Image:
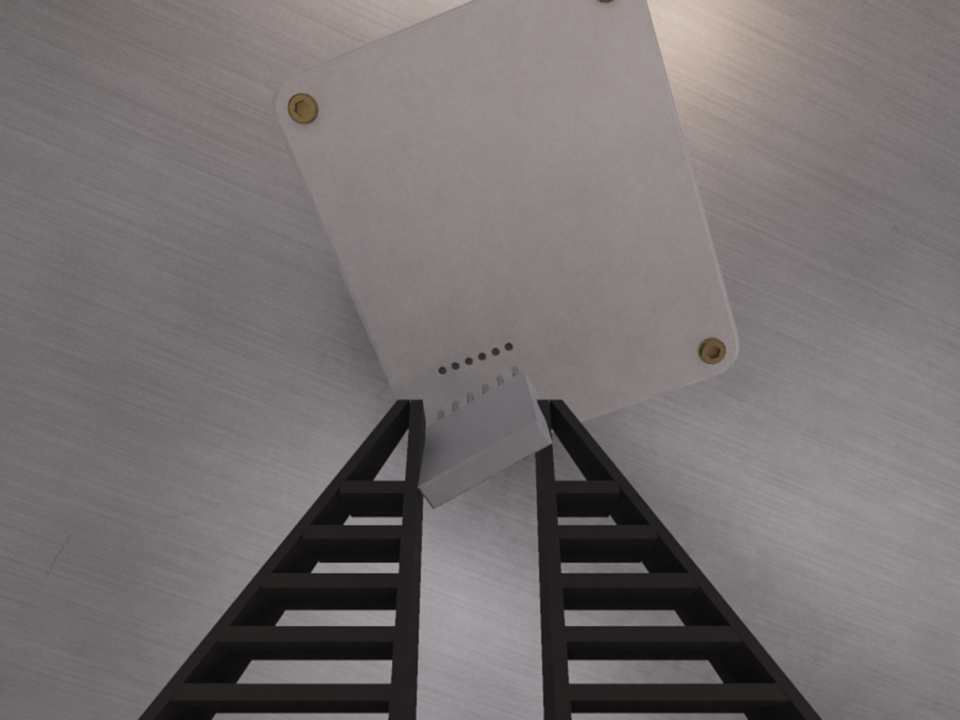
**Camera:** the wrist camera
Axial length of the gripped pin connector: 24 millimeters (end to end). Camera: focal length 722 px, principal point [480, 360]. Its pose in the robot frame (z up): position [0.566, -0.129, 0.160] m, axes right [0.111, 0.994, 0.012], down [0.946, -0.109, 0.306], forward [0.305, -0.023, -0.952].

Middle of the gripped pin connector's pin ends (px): [477, 391]
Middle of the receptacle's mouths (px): [475, 359]
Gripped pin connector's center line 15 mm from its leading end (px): [481, 435]
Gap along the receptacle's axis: 23.7 mm
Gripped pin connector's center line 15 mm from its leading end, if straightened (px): [478, 432]
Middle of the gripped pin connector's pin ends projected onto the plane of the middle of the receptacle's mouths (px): [476, 345]
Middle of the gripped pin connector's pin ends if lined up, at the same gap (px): [476, 408]

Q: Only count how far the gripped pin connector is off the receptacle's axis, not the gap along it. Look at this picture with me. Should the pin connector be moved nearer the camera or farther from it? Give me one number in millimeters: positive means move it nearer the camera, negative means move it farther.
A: -2.7 mm

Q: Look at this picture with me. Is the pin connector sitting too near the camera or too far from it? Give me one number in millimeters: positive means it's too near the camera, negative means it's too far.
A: +2.7 mm

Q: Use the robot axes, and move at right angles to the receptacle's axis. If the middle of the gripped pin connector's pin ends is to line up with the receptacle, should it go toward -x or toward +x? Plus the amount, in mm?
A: +x, 2.6 mm

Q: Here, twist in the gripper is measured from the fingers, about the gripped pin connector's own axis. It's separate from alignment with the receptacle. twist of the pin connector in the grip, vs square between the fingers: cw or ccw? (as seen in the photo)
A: ccw

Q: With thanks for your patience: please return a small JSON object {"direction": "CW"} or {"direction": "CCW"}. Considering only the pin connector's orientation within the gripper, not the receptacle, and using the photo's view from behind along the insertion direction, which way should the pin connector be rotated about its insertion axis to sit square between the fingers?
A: {"direction": "CW"}

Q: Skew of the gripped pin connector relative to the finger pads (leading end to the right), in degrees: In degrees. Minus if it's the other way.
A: -2

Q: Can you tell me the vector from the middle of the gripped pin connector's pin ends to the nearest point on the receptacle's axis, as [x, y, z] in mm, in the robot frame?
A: [2.6, -0.5, 0.0]

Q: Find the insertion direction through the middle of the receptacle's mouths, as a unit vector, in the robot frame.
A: [0.00, 0.00, -1.00]

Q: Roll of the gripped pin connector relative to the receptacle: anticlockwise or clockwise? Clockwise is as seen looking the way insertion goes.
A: Anticlockwise

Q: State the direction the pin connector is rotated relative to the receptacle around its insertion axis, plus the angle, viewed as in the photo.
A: counterclockwise, 11°

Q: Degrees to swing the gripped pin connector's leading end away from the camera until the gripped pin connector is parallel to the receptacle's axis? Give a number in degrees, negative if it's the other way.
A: +1

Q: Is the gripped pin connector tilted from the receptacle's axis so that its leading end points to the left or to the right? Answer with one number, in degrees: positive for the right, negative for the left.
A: -1

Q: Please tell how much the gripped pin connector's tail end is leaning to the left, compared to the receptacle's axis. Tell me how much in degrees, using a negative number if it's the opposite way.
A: -1
